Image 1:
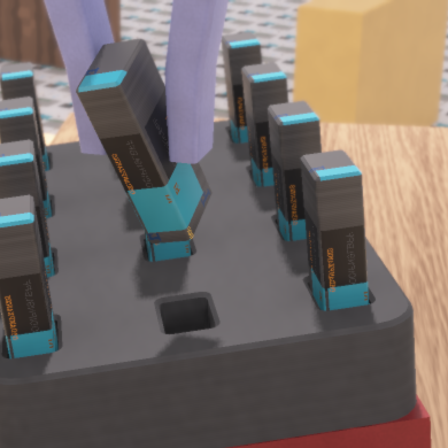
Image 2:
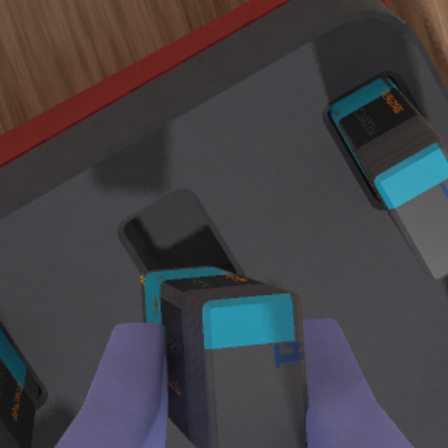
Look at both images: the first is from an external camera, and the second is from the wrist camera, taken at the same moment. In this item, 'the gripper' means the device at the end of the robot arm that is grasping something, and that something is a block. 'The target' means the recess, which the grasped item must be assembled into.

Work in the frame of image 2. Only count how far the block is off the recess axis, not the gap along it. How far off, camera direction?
1 mm too far from the camera.
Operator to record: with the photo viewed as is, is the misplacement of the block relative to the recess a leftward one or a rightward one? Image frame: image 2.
Leftward
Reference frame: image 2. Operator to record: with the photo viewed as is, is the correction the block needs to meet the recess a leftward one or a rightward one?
Rightward
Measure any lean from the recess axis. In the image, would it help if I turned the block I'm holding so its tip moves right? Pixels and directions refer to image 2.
Yes
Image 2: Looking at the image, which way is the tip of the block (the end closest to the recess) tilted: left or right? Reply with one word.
left
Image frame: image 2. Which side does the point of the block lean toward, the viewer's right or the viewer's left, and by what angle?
The viewer's left, 10°
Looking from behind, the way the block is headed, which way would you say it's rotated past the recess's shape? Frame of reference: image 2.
Clockwise.
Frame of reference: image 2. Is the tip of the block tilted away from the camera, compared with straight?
Yes
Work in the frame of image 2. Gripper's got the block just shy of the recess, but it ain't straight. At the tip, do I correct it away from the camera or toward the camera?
Toward
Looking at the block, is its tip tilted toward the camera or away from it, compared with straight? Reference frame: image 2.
away
